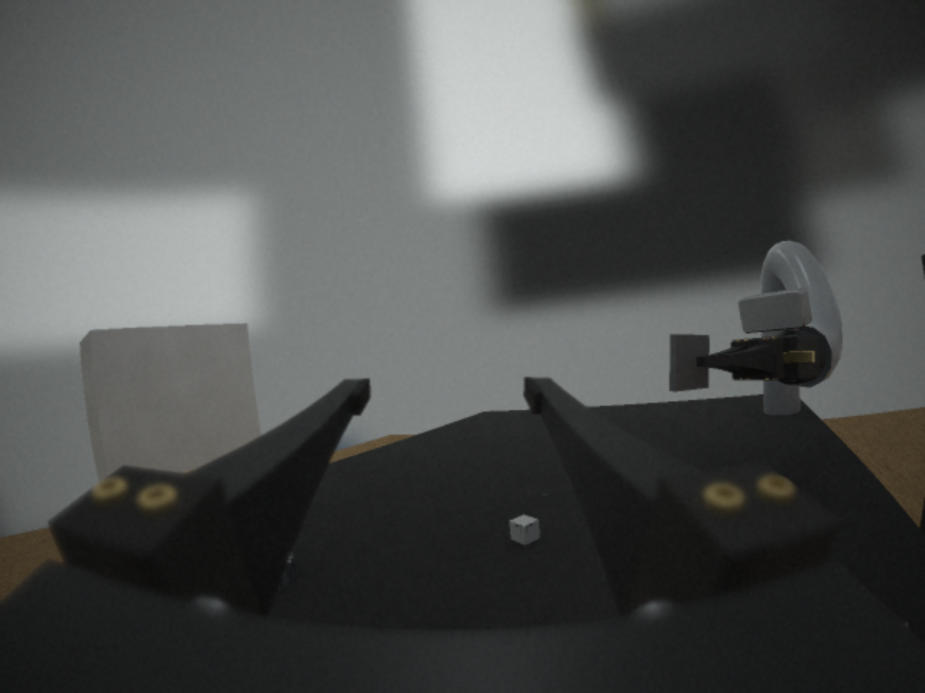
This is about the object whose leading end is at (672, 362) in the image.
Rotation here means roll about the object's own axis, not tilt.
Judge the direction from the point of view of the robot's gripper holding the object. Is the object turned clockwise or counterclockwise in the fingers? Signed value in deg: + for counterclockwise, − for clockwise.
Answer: 4

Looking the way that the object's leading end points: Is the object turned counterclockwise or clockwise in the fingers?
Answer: Counterclockwise
